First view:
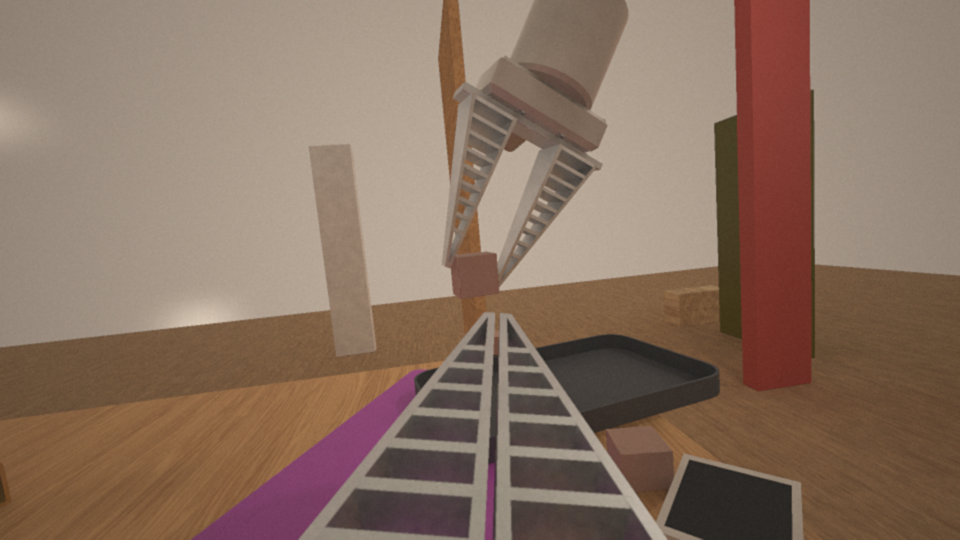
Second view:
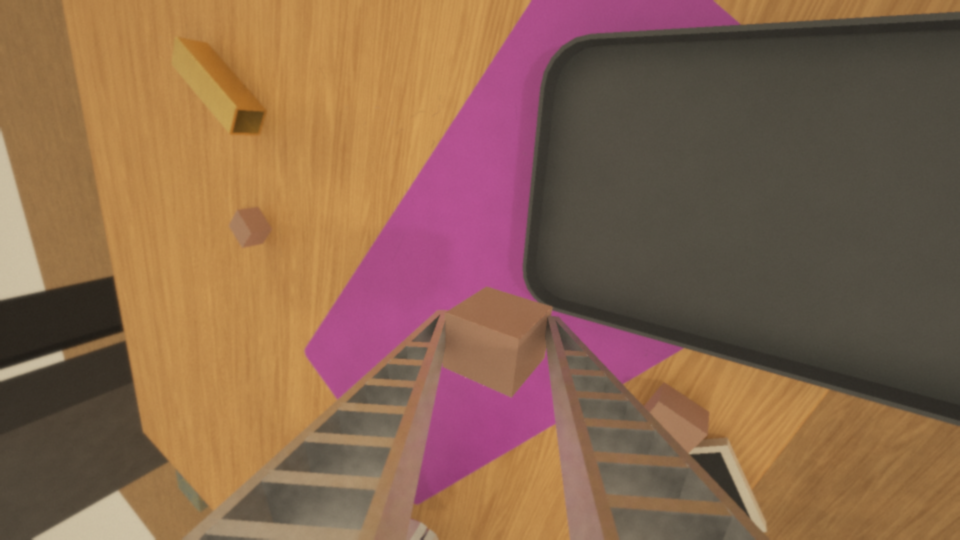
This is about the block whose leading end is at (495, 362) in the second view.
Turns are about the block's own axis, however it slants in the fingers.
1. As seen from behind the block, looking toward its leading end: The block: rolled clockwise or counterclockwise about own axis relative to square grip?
clockwise
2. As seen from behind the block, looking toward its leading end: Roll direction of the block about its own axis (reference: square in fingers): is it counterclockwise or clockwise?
clockwise
